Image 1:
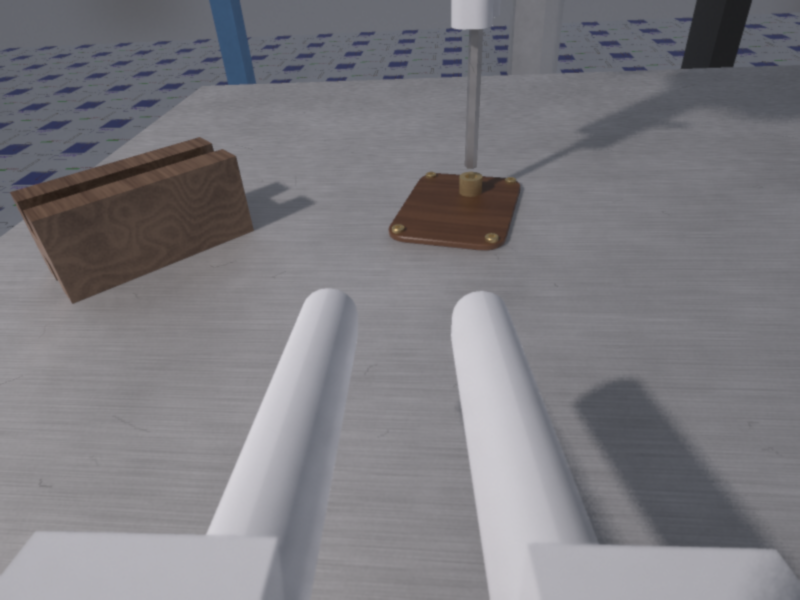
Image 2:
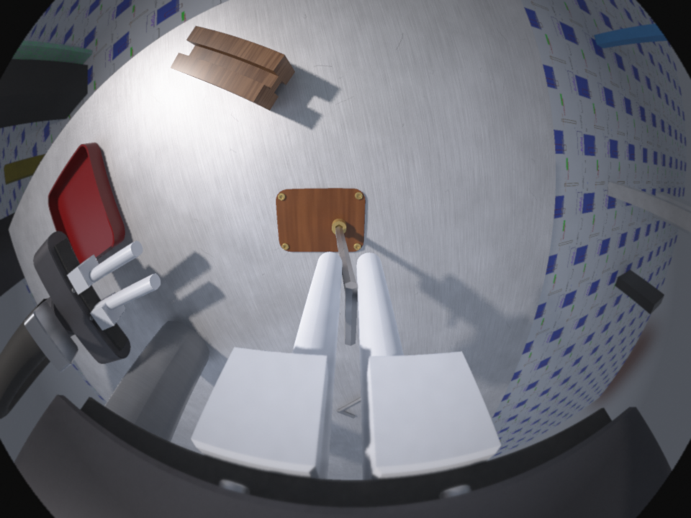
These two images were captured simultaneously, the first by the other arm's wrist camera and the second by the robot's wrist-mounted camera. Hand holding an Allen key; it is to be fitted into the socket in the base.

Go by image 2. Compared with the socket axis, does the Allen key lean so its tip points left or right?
Left
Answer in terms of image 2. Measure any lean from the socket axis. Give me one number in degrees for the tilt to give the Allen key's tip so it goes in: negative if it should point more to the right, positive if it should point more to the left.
-4°
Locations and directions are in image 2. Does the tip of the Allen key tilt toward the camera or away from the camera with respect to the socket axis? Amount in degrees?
0 degrees
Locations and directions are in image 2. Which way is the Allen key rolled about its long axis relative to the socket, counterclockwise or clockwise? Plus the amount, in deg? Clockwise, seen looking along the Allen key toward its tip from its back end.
Unclear from this view: probably between 20 degrees clockwise and 10 degrees counterclockwise. I'd look again from closer, or from another side.
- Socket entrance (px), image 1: [470, 176]
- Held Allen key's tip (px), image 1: [470, 167]
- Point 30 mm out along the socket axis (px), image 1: [472, 113]
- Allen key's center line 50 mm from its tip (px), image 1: [475, 53]
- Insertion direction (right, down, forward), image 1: [0.06, 0.80, 0.59]
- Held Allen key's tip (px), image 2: [338, 229]
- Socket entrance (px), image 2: [339, 228]
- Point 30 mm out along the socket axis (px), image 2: [338, 242]
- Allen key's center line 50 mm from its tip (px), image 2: [344, 257]
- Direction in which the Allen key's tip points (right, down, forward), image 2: [-0.09, -0.42, 0.91]
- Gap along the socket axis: 4.6 mm
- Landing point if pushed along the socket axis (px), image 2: [338, 228]
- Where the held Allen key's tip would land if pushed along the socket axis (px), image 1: [470, 176]
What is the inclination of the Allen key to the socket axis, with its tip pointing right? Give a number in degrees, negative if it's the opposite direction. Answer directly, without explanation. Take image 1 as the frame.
-1
